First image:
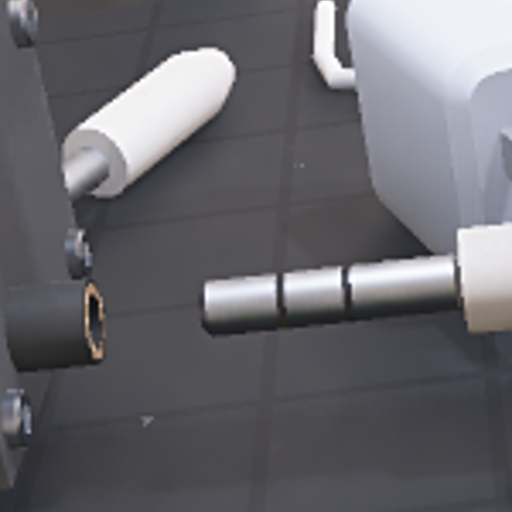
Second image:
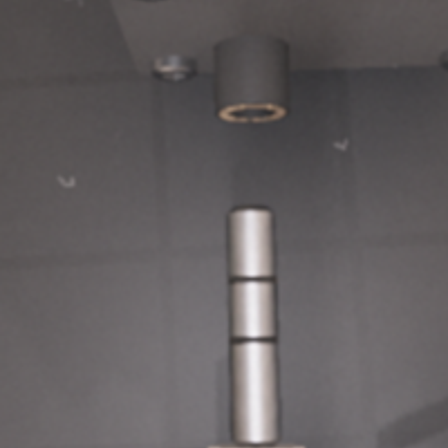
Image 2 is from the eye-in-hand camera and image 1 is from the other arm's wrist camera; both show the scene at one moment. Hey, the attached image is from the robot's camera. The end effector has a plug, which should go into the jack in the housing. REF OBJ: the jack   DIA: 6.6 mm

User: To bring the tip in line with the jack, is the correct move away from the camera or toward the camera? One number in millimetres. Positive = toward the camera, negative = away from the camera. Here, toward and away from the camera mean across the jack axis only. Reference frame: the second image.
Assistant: -0.2

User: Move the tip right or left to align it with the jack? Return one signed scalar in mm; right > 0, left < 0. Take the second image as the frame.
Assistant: 0.6

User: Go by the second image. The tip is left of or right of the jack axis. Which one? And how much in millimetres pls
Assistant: 0.6 mm left
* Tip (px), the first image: [202, 310]
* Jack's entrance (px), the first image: [94, 321]
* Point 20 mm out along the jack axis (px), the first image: [267, 302]
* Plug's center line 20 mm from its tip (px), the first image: [376, 291]
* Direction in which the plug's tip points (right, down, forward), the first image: [-0.99, 0.11, 0.07]
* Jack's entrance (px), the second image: [252, 113]
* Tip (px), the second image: [250, 207]
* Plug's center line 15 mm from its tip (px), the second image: [253, 324]
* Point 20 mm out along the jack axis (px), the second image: [256, 264]
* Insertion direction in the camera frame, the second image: [-0.01, -0.98, 0.19]
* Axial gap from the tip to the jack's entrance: 12.6 mm
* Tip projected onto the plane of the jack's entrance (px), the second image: [248, 112]
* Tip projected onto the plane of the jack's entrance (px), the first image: [93, 322]

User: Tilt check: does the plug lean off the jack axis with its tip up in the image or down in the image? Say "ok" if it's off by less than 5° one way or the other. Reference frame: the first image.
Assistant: ok
